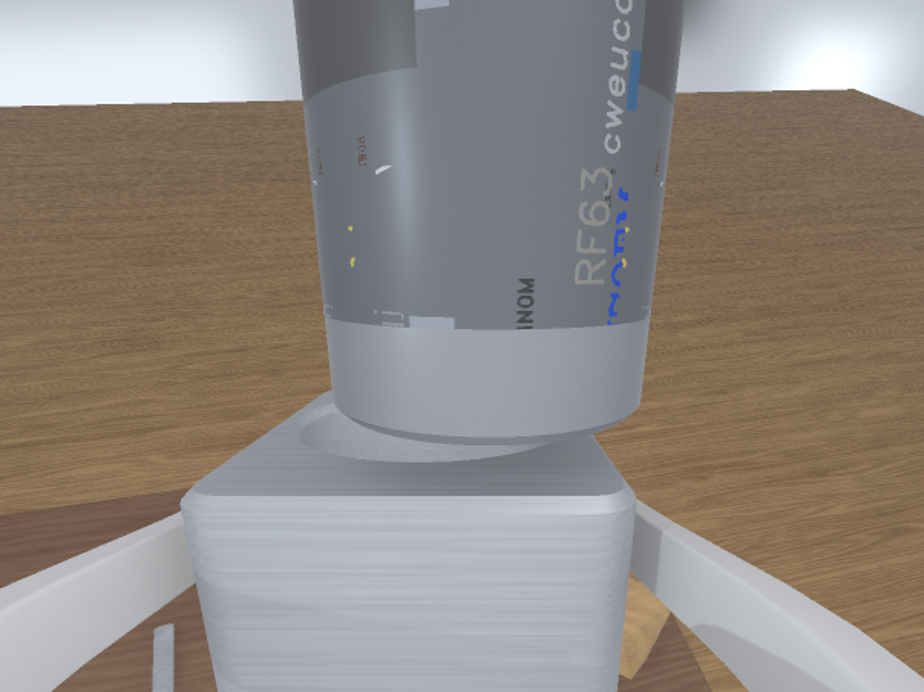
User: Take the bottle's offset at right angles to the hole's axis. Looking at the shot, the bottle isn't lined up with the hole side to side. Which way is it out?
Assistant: Right
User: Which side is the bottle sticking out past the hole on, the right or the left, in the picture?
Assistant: right
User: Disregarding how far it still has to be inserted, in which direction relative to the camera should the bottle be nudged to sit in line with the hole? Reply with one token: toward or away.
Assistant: away
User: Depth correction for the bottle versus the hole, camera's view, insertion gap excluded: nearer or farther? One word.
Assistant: farther
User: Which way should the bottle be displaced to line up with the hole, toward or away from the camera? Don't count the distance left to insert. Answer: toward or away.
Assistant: away
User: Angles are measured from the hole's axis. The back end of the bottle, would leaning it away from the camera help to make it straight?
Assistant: Yes
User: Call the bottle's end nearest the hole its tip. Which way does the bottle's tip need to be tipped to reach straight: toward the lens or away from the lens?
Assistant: Toward the lens, by 2°.
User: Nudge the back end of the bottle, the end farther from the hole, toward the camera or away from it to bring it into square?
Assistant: Away from it
